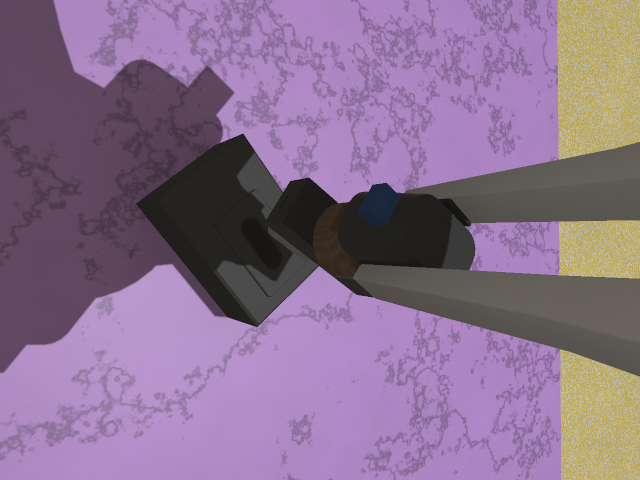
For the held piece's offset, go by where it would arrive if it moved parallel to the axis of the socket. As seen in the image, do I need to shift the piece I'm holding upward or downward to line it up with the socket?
downward
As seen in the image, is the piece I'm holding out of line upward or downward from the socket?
upward
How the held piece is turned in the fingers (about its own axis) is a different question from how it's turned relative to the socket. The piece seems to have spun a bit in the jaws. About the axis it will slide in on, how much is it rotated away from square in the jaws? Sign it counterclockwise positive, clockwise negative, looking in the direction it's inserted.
4°
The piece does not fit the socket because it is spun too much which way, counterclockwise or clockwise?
counterclockwise
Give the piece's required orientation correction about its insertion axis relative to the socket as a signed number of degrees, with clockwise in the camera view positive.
17°
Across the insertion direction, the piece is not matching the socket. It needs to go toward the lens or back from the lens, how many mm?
Toward the lens, 1 mm.
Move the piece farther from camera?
No
